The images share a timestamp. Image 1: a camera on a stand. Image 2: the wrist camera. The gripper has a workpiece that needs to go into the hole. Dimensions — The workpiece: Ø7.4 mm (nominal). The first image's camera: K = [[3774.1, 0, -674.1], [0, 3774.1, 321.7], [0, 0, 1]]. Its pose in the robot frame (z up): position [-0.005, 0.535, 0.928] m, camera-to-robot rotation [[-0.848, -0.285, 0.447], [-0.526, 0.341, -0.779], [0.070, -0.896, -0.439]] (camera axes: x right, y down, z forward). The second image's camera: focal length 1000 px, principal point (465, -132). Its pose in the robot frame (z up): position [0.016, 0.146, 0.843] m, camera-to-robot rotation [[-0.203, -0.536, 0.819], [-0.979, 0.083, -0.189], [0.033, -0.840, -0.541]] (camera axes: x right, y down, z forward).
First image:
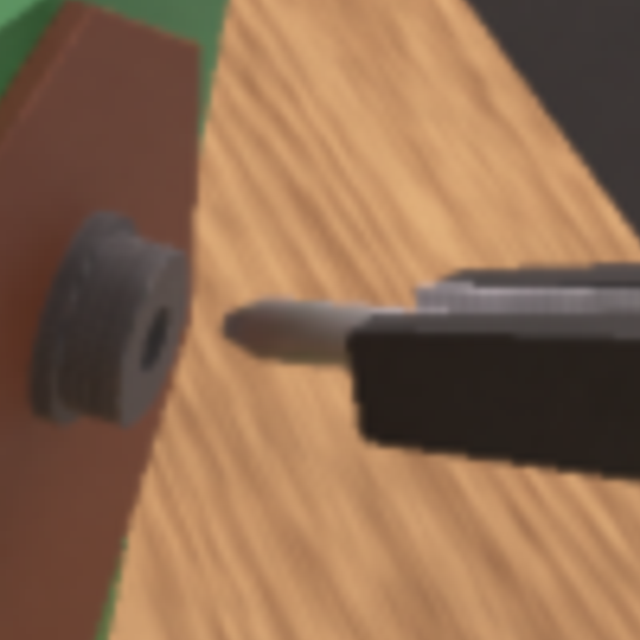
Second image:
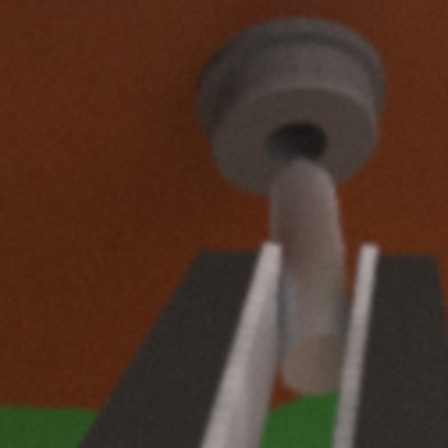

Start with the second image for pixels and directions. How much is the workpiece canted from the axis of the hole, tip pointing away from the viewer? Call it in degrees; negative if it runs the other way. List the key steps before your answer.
Tip at (299, 168)
20 mm back along its center line: (312, 289)
If it were straight, that would be at (312, 317)
The difference has a component of 24.0 px toward the viewer
At about 5.82 px/mm, that's 24.0 / 5.82 = 4.1 mm
Its back end leans asin(4.1 / 20) = 12° that way, so its tip points away from the viewer
Answer: 12

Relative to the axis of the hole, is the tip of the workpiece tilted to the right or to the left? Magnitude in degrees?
1° left

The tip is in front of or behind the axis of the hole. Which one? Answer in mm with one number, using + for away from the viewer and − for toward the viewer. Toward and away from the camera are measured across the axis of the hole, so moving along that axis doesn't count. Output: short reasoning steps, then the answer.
The second image: tip at (299, 168), hole at (296, 144)
The first image: tip at (226, 325), hole at (155, 340)
Let g be the gap along the axis, d the offset away from the second image's camera, and s the offset to the right in the second image
s ≈ 0.1 mm
In the second image it looks 2.8 mm out along the axis: 0.74 g + 0.67 d = 2.8
In the first image it looks -3.9 mm across the axis (down is positive): 0.9 d - 0.43 s = -3.9
Solving: g = 7.7 mm, d = -4.3 mm
Answer: -4.3
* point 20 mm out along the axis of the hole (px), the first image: (322, 391)
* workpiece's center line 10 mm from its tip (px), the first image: (312, 333)
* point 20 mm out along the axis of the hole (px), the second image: (307, 278)
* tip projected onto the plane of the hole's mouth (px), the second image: (295, 121)
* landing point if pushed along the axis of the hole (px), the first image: (161, 306)

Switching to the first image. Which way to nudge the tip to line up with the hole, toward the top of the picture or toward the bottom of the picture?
down

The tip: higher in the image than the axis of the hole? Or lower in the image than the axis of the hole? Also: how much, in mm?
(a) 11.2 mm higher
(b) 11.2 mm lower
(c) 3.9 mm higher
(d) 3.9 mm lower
c
